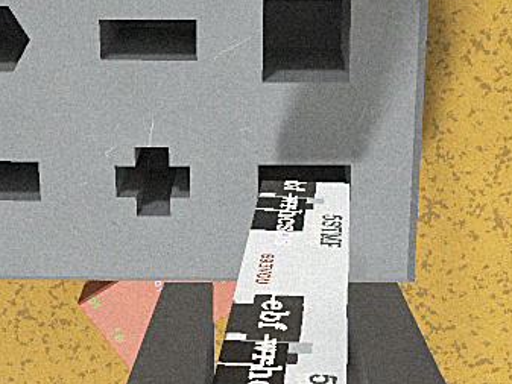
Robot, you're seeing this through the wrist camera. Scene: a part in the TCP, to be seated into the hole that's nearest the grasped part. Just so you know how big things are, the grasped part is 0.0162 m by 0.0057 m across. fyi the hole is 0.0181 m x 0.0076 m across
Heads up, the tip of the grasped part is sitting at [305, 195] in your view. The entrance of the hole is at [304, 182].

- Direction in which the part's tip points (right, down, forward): [0.09, -0.27, 0.96]
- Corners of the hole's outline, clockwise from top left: [257, 164], [351, 164], [350, 201], [257, 200]
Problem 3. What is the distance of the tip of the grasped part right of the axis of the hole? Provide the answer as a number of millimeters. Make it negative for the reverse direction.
0.1
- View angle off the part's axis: 21 degrees
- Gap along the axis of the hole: 8.9 mm
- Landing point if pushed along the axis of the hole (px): [304, 177]
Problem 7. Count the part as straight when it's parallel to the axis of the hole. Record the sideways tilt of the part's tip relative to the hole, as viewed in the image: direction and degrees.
Right, 4°
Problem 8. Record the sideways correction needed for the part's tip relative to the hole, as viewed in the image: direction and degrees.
Left, 4°
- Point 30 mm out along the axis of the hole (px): [309, 249]
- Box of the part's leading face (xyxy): [265, 182, 346, 208]
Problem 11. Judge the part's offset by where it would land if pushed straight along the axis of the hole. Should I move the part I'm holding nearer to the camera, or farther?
I should move it farther.
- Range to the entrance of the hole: 20.8 cm
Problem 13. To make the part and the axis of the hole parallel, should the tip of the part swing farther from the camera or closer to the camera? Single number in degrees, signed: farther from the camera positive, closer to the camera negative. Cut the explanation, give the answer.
-2
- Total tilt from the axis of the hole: 5 degrees
